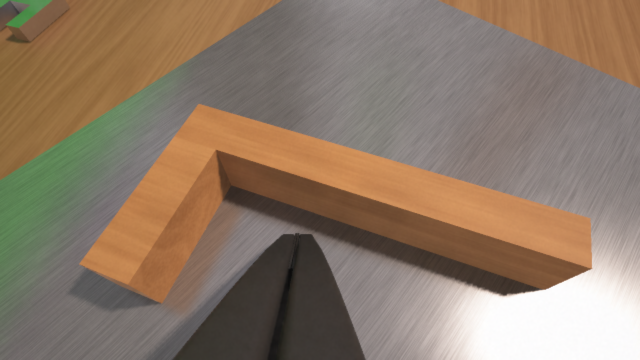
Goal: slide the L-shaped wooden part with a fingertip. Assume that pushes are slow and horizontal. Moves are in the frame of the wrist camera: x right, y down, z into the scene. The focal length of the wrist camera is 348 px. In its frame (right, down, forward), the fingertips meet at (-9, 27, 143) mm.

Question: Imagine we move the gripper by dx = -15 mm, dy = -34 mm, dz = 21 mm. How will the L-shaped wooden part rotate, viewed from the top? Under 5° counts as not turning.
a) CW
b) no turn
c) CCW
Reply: a
